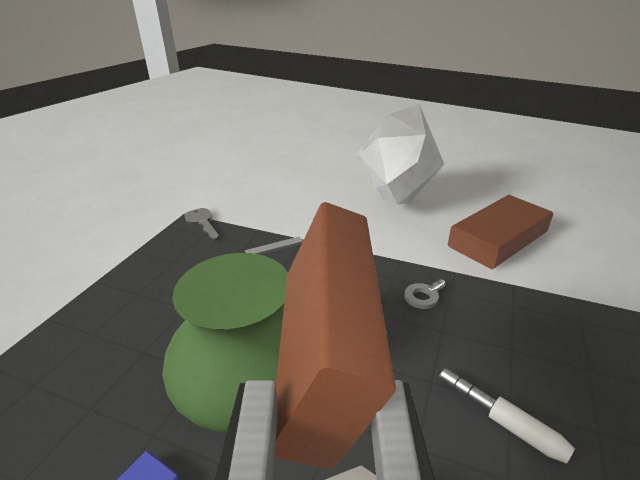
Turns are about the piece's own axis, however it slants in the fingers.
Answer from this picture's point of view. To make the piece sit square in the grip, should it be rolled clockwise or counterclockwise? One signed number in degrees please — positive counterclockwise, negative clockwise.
22.7

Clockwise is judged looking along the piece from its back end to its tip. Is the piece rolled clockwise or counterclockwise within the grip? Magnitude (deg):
clockwise, 22.7 degrees

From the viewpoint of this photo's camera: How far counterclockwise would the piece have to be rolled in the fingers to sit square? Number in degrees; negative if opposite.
22.7
